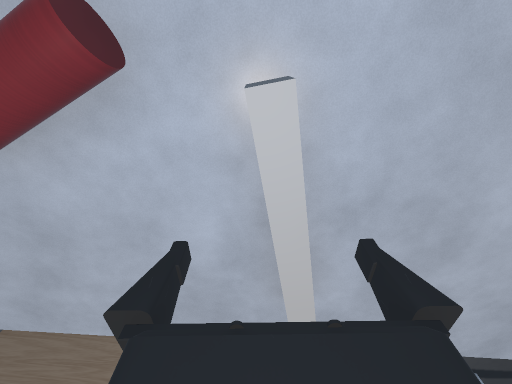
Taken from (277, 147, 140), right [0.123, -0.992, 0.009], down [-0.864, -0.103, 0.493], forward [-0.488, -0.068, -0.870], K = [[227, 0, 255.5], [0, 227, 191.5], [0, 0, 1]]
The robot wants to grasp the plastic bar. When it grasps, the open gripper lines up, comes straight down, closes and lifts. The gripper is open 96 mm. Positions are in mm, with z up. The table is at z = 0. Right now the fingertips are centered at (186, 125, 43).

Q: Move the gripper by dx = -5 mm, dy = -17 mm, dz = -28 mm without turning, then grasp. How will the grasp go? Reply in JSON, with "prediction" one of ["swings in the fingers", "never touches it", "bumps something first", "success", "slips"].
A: {"prediction": "success"}

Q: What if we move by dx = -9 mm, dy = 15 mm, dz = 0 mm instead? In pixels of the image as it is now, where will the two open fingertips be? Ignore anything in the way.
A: (165, 260) and (327, 257)

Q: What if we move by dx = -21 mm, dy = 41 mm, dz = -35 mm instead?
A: (145, 232) and (274, 230)
